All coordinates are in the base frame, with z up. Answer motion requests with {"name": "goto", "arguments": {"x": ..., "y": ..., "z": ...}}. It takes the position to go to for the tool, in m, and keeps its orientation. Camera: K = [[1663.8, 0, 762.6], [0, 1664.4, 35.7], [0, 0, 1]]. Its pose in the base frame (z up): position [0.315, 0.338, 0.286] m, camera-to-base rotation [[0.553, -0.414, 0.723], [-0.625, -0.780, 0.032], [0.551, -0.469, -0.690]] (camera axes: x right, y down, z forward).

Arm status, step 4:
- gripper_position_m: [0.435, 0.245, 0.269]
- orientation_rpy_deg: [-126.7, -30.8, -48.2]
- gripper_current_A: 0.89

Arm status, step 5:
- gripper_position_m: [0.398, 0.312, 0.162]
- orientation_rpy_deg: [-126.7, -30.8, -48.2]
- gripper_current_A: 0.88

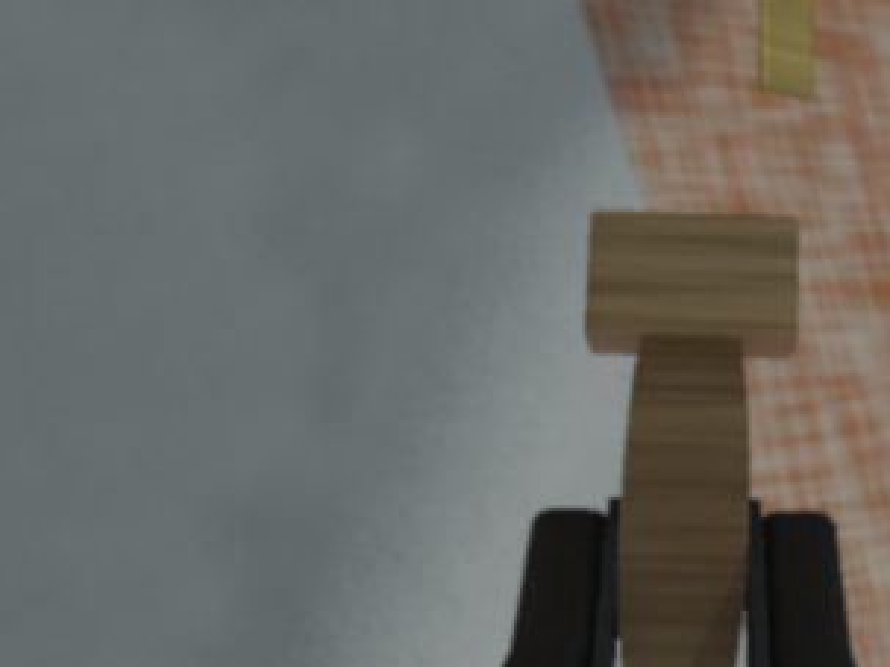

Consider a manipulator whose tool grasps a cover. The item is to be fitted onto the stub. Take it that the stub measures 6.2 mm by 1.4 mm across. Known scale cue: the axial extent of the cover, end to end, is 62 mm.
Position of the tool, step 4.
[0.435, 0.245, 0.269]
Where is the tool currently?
[0.398, 0.312, 0.162]
